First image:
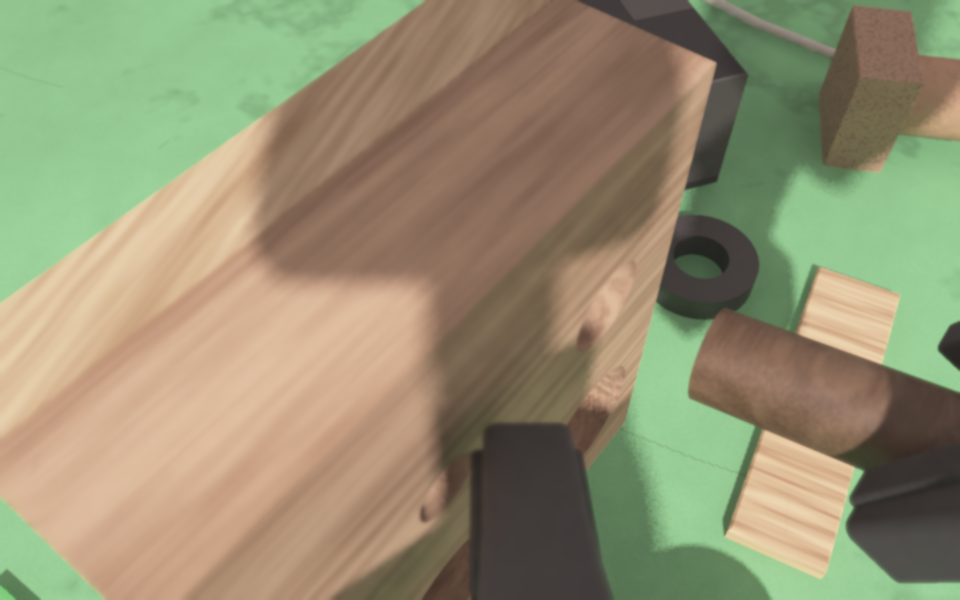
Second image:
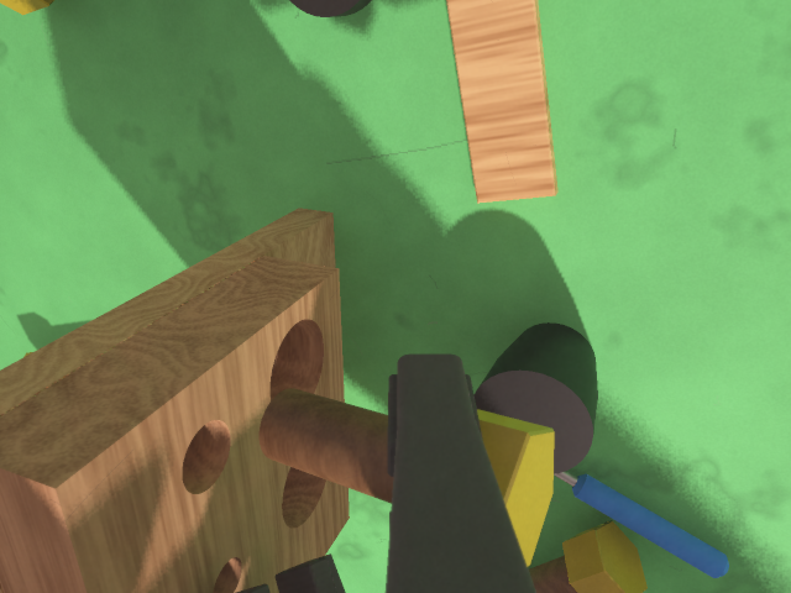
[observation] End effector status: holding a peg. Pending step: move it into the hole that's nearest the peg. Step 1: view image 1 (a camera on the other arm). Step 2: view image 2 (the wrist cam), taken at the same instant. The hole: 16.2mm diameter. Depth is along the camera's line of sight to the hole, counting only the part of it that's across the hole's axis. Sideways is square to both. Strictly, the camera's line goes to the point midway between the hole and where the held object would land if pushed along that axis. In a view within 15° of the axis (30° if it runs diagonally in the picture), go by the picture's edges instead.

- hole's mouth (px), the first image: (606, 306)
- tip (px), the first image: (708, 354)
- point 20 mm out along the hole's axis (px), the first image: (721, 375)
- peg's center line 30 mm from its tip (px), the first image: (906, 430)
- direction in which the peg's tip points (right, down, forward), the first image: [-0.83, -0.34, 0.45]
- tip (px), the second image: (284, 424)
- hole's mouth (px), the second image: (207, 456)
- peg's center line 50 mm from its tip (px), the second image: (503, 495)
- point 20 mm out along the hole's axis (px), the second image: (286, 481)
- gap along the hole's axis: 15.2 mm
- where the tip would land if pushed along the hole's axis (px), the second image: (225, 407)
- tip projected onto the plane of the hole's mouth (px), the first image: (627, 306)

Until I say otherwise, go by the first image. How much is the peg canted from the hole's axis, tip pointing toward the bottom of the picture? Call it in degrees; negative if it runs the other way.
9

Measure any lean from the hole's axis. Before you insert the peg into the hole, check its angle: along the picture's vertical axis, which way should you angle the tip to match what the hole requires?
Up

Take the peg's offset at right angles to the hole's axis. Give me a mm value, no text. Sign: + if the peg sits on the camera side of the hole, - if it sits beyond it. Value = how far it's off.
-10.9

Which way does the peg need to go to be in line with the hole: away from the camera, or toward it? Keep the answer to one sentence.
It needs to go toward the camera.

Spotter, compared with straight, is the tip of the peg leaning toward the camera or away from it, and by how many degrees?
Away from the camera, 4°

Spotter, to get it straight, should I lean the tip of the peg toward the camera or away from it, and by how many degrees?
Toward the camera, 4°
